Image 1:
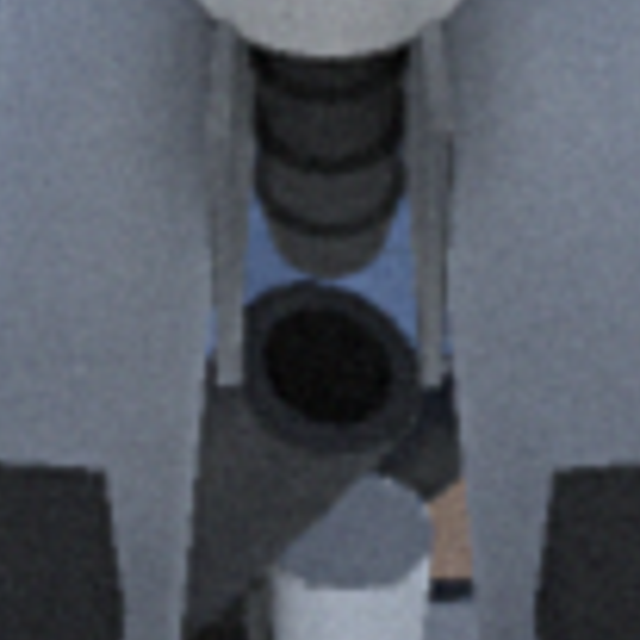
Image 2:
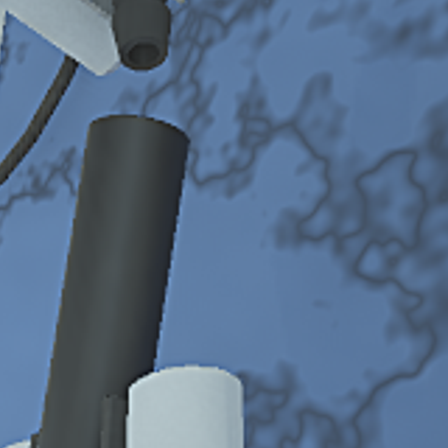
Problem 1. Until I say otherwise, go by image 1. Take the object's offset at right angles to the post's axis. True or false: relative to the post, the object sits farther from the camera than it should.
False

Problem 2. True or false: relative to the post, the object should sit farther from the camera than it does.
True

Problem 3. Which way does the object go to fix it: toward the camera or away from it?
Away from the camera, 1.5 mm.

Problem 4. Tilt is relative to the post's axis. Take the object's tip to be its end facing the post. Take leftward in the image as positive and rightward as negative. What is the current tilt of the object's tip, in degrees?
-21°

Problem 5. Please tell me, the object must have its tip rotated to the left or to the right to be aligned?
To the left.
